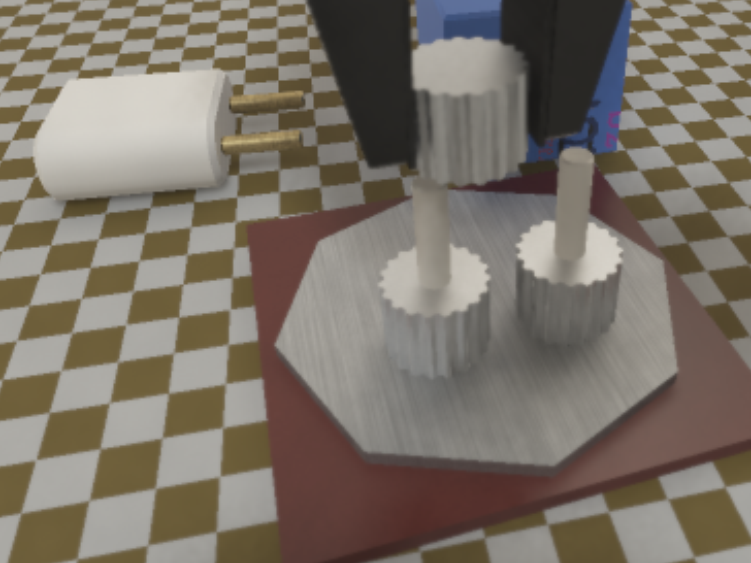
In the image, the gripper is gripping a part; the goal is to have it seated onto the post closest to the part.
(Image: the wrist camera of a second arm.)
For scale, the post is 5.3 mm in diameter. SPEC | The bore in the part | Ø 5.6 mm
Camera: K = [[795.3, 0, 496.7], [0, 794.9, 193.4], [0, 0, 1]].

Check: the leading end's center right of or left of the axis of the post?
Right
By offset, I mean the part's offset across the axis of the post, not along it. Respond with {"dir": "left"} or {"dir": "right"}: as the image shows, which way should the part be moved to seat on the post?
{"dir": "left"}
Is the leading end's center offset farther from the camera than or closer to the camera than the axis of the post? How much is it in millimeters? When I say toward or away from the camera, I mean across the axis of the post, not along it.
0.8 mm farther
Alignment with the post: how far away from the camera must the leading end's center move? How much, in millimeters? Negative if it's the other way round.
-0.8
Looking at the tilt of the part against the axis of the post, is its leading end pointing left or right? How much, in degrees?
1 degree right
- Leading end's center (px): (466, 151)
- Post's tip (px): (429, 180)
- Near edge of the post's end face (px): (429, 191)
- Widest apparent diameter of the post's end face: 36 px
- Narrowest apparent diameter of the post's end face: 20 px
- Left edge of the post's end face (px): (411, 181)
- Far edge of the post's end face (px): (429, 170)
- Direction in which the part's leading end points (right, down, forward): [0.02, 0.81, 0.58]
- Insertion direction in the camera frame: [-0.01, 0.81, 0.58]
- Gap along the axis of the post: 4.4 mm
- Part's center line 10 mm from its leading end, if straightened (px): (465, 89)
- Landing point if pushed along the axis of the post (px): (467, 176)
